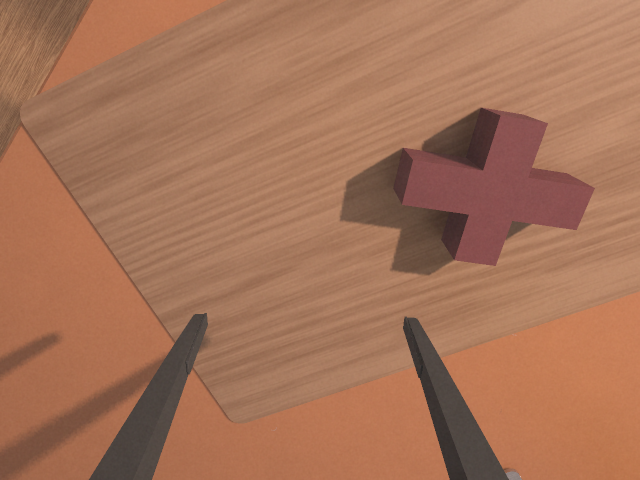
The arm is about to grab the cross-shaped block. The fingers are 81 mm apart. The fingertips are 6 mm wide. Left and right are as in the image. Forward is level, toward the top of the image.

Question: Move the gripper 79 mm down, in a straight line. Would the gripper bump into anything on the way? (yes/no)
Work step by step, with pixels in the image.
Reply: Path of the gripper's tip: (306, 320) to (307, 240)
Height above the table: 90 mm to 11 mm
Nothing is in the way.
Answer: no
